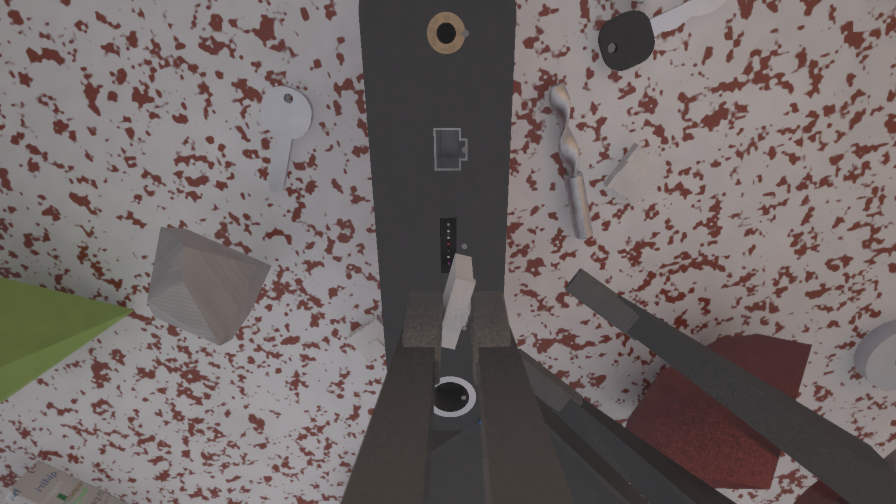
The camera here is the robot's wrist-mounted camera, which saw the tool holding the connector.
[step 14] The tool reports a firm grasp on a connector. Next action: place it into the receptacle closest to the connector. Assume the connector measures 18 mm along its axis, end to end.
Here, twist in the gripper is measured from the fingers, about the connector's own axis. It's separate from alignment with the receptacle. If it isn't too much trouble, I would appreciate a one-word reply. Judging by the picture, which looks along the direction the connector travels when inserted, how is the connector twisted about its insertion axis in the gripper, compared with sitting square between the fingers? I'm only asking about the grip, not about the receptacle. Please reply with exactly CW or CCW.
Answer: CW

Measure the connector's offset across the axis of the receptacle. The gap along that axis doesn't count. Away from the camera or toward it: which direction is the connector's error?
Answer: Away from the camera.

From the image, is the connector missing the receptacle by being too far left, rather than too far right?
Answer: No

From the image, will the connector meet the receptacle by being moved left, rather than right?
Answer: Yes

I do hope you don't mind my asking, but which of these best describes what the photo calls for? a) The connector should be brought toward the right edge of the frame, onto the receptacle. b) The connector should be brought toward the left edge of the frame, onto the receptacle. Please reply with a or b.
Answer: b

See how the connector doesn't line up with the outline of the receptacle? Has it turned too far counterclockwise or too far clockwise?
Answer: clockwise

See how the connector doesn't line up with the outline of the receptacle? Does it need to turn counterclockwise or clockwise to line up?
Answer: counterclockwise
